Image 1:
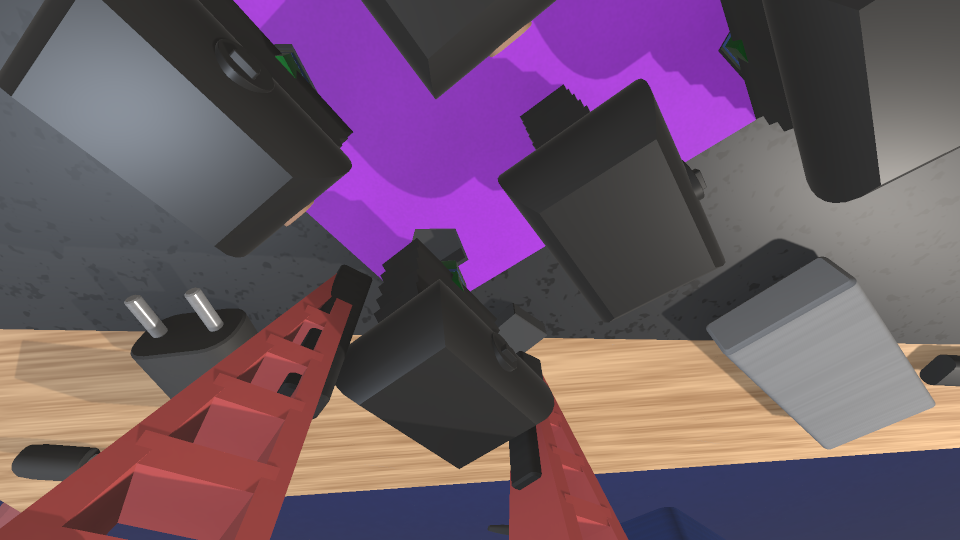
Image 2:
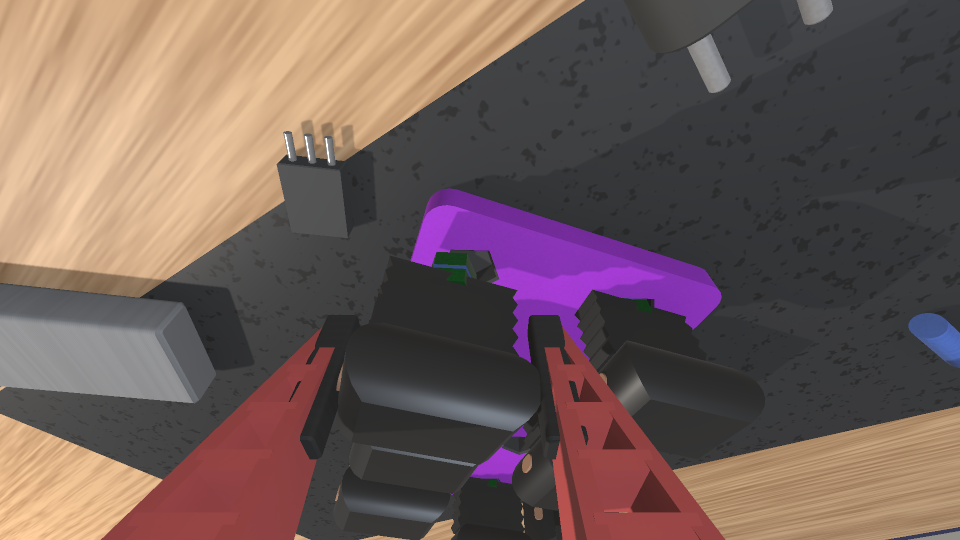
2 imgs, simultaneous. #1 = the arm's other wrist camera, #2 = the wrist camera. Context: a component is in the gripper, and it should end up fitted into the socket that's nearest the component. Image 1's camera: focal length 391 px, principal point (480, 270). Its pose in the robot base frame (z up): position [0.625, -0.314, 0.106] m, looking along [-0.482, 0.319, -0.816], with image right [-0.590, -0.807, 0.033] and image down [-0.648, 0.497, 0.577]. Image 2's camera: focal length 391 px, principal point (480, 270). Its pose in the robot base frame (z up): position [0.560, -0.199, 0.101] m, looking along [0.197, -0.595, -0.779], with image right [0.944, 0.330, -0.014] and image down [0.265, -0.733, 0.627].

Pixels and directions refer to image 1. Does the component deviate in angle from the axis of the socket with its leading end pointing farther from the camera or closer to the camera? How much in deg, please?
farther, 4 degrees

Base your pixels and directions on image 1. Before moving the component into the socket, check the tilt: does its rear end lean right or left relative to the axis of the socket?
right

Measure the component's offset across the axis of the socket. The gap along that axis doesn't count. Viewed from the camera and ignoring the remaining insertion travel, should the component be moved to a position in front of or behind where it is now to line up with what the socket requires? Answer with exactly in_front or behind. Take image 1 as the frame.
in_front

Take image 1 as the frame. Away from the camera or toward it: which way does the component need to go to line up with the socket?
toward

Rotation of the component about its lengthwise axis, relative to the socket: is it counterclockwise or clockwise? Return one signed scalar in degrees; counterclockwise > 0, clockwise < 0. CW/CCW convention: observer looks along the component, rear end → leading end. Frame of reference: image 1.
0
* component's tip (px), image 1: (441, 277)
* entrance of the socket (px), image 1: (437, 251)
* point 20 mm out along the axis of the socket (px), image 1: (432, 295)
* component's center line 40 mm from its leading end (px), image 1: (450, 381)
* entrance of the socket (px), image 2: (469, 270)
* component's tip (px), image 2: (452, 266)
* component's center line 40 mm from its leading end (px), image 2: (433, 397)
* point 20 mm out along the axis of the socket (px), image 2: (467, 318)
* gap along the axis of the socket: 4.0 mm
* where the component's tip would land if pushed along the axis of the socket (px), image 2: (453, 258)
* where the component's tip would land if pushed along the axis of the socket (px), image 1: (442, 270)
